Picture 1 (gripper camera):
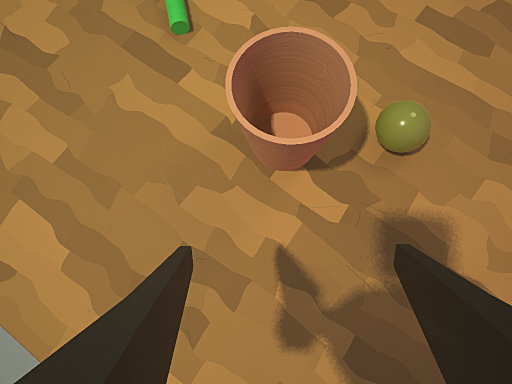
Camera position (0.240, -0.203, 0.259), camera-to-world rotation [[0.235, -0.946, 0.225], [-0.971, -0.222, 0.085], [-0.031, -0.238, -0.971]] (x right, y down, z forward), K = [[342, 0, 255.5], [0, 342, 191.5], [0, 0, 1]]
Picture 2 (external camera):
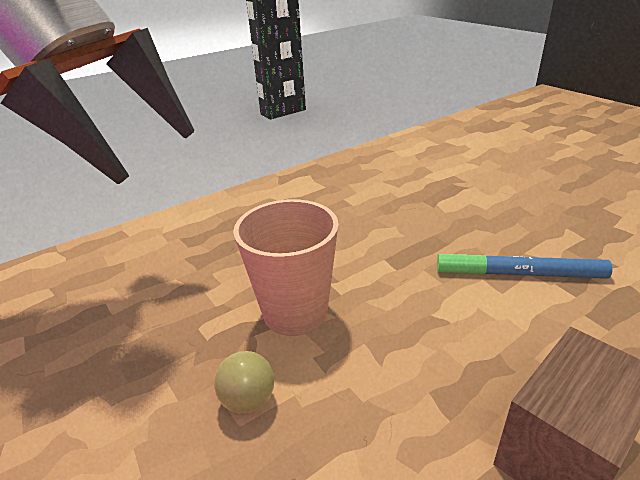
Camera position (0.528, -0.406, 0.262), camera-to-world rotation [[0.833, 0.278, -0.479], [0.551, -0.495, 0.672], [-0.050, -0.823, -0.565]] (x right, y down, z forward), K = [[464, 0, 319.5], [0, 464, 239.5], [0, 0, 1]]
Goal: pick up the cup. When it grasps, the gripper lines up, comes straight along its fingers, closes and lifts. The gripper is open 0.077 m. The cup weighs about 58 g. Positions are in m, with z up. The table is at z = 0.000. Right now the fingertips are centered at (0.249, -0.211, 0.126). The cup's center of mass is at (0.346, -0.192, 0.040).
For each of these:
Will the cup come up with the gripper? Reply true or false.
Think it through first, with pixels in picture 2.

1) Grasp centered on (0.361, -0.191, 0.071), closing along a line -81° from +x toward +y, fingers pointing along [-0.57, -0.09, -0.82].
Open fingertips: (279, 278) and (326, 219)
Their height above the table: 0.071 m
Way in: clear.
The fingers overlap it by 0.020 m from their tips.
Width at the pads: 0.066 m
Once gripped, the pads press on it about 20° from head-on.
Weight: about 58 g
Center of mass: (291, 274)
The pads can hold that.
Answer: true
